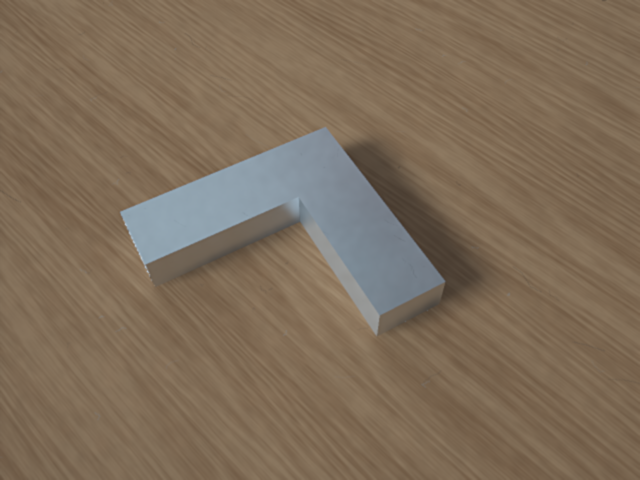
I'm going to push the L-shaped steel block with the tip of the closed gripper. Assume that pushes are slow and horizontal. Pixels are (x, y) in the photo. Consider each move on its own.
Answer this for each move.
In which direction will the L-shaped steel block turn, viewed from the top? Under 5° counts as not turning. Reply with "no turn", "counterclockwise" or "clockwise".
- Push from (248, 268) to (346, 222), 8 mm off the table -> counterclockwise
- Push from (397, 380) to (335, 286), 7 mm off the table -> no turn
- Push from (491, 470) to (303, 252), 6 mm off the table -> no turn
